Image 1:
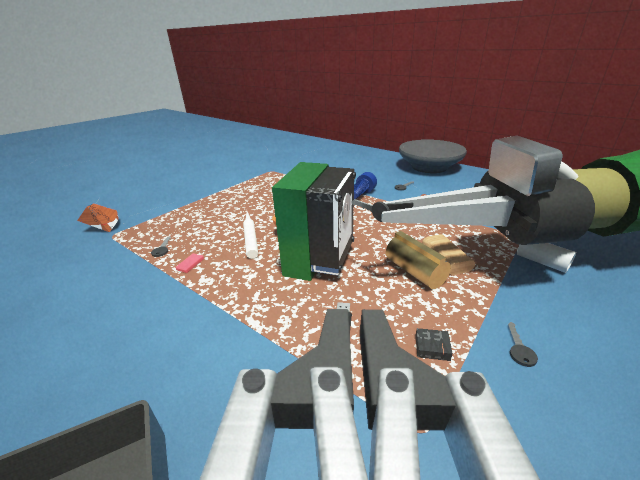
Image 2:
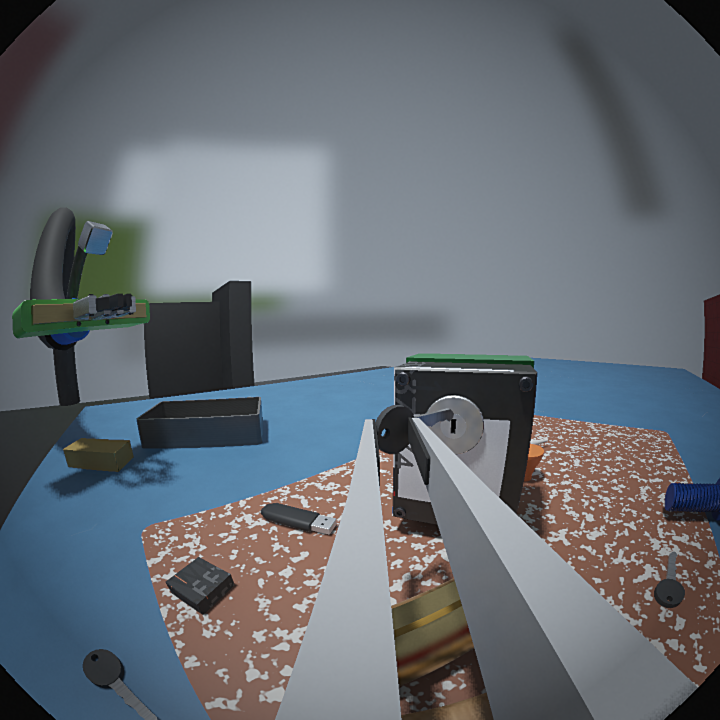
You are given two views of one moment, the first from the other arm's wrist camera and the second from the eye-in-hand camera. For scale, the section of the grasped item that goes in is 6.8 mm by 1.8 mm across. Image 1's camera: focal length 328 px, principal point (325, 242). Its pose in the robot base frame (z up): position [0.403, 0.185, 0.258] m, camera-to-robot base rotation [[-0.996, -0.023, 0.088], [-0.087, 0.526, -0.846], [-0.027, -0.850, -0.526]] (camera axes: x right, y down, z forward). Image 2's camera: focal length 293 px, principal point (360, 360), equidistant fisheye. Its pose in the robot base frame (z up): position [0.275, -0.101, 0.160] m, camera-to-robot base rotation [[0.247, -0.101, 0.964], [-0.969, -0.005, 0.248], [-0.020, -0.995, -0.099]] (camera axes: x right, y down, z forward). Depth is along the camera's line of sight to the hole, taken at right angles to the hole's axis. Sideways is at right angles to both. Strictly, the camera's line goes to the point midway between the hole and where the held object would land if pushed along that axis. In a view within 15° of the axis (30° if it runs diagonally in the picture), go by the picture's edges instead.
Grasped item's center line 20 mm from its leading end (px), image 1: (367, 207)
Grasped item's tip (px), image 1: (352, 201)
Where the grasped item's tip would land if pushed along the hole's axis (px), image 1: (347, 201)
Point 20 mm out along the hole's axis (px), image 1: (366, 210)

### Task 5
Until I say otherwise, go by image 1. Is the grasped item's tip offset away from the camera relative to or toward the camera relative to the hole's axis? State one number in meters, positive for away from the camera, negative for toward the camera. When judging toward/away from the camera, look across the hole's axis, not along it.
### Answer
-0.0034

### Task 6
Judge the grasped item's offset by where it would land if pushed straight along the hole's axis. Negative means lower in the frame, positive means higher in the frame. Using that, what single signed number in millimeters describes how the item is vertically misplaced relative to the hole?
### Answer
+6.5 mm

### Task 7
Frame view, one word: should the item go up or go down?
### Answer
down
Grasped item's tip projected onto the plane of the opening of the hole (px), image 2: (453, 411)

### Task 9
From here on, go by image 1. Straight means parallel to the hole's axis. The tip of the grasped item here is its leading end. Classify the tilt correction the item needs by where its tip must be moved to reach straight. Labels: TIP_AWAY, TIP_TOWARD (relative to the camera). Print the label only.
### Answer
TIP_TOWARD

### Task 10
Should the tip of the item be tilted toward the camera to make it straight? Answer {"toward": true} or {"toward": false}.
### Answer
{"toward": true}
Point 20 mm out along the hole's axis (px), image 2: (446, 441)
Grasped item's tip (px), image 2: (452, 414)
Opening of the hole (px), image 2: (453, 426)
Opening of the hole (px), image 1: (347, 208)
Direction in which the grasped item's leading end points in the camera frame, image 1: [-0.69, -0.33, 0.64]

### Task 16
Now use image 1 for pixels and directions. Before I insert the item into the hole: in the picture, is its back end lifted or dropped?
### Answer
Dropped
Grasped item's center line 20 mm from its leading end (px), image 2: (422, 422)
